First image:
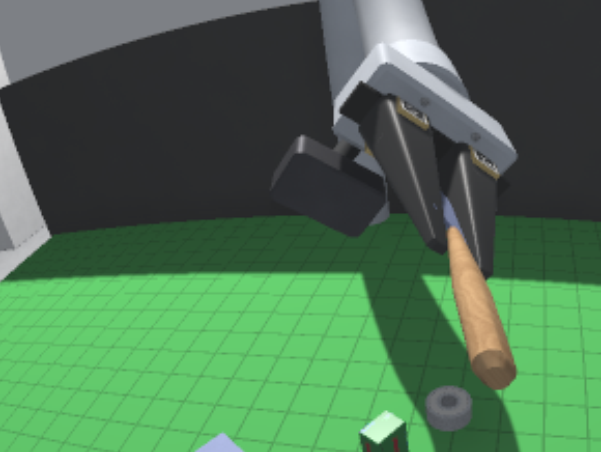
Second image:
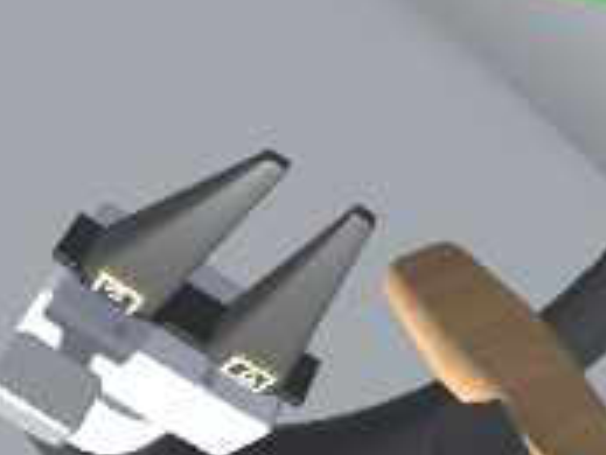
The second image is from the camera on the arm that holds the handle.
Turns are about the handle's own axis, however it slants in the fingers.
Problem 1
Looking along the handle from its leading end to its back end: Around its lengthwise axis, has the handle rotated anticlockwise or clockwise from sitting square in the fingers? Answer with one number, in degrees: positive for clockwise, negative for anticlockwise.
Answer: 16
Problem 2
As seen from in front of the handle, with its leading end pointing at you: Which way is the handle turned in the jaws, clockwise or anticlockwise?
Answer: Clockwise
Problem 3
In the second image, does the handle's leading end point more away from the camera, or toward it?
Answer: Away
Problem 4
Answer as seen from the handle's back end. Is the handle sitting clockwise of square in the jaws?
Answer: No
